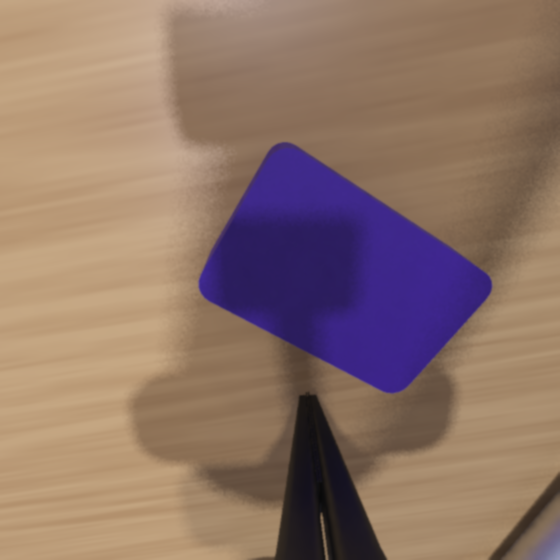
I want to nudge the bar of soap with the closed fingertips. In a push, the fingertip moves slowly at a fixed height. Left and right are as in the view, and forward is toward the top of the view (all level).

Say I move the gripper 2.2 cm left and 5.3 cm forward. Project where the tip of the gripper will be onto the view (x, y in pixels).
[245, 281]

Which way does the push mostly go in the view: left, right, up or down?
up

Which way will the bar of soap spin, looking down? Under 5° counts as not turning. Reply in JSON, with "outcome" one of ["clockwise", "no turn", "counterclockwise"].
{"outcome": "clockwise"}
